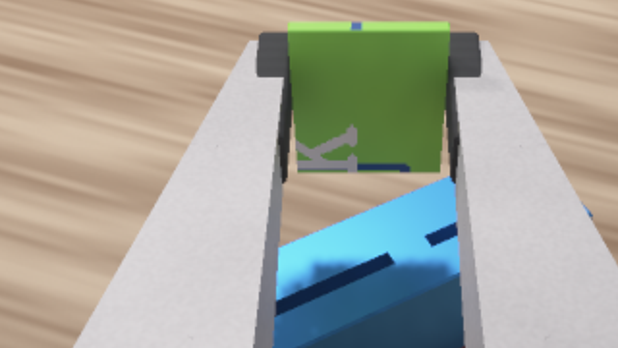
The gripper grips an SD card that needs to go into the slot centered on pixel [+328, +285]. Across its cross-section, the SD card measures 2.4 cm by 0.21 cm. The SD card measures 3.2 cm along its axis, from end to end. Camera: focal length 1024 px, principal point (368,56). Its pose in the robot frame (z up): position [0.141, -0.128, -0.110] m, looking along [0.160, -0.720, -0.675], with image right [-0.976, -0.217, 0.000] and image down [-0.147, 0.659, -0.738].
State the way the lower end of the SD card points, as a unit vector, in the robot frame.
[0.00, 0.00, -1.00]

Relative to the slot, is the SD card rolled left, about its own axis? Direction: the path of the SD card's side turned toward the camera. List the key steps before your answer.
Across its lower end, its midline runs from (297,169) to (439,169)
Matched to the slot, that would run from (304,195) to (429,144)
So it's rolled about 28° left
=> yes

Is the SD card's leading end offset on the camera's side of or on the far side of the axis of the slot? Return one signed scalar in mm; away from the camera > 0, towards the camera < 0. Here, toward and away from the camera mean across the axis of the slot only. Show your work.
Lower end at (368,169), slot at (328,285)
Gap along the axis ≈ 15.7 mm
Pushed straight in, it lands at (368,227)
Its miss has a component of 56.9 px away from the camera
Scale that way ≈ 4.68 px/mm
Offset = 56.9 / 4.68 = 12.2 mm
=> 12.2

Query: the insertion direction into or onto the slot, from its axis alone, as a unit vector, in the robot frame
[0.00, 0.00, -1.00]

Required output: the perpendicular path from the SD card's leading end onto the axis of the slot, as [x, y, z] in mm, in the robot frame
[4.0, 13.6, 0.0]

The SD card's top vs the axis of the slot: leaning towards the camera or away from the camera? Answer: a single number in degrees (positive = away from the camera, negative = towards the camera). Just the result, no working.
0
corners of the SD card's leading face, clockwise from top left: (298,164), (439,164), (440,174), (297,174)
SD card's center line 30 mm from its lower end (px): (368,36)
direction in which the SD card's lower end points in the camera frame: [0.00, 0.74, 0.68]
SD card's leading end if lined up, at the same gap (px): (325,227)
